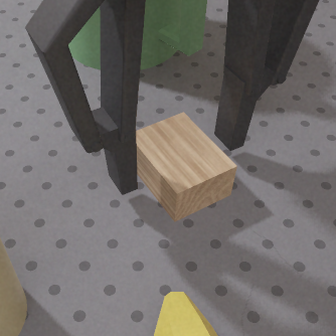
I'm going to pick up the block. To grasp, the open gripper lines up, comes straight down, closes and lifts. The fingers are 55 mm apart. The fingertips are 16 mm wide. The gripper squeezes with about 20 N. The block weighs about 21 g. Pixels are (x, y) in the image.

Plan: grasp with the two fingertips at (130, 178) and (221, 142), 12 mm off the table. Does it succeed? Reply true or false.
true
